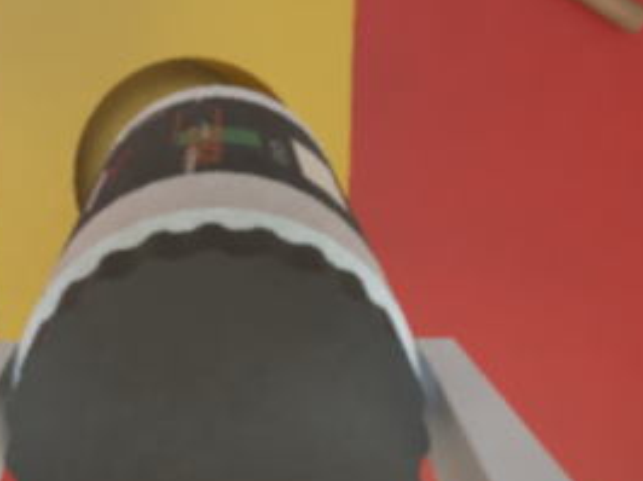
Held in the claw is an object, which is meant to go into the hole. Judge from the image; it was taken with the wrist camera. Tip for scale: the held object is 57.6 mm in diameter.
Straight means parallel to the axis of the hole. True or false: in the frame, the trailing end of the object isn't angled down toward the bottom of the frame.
False

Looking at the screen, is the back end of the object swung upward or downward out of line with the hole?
downward

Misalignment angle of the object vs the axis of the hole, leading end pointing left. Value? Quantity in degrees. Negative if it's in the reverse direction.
-12

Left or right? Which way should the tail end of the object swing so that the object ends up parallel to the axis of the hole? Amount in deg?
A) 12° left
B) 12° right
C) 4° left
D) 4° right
B

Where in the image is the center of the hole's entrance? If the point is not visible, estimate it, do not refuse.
[193, 179]

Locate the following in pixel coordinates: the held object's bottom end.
[218, 204]

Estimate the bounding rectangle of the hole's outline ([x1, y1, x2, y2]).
[73, 57, 306, 294]

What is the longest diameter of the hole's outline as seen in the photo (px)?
238 px

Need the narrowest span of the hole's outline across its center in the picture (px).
232 px

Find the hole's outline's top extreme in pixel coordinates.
[191, 56]

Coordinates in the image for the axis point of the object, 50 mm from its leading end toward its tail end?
[218, 268]

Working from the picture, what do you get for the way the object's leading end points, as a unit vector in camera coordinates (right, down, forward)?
[-0.05, -0.36, 0.93]

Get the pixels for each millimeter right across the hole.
3.5

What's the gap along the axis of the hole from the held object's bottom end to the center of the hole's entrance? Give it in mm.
Hard to tell from nearly end-on: roughly 38 to 67 mm. A look from the side would help.

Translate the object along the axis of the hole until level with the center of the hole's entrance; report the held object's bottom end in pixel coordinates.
[186, 182]

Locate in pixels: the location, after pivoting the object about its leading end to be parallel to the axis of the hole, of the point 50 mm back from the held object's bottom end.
[272, 240]

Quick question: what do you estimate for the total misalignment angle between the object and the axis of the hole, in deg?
14°
